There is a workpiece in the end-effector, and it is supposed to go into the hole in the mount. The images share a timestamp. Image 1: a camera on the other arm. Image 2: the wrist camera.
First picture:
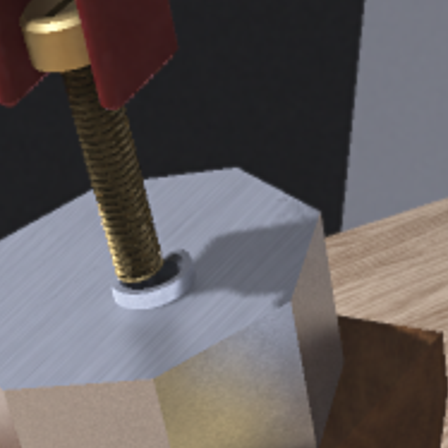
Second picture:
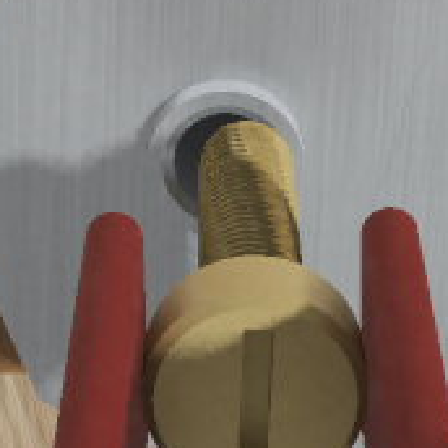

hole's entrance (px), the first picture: x=150, y=270
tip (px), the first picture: x=140, y=269
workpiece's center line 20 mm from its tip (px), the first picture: x=110, y=155
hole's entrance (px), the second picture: x=225, y=166
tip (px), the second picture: x=245, y=163
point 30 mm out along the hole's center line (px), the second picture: x=223, y=318
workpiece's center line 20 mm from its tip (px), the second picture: x=249, y=256
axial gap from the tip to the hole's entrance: 0.2 mm
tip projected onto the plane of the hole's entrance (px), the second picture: x=245, y=162
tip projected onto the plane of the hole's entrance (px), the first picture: x=140, y=270

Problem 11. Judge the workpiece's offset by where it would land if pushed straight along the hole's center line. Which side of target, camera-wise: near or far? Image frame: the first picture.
Far.

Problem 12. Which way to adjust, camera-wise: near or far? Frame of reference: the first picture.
Near.

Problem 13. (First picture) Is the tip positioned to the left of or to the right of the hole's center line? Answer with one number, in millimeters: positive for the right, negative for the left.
-1.5

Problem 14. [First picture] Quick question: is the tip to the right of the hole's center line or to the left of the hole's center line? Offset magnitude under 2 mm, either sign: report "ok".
ok

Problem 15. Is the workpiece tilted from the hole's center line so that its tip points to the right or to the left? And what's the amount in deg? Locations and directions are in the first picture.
1° right
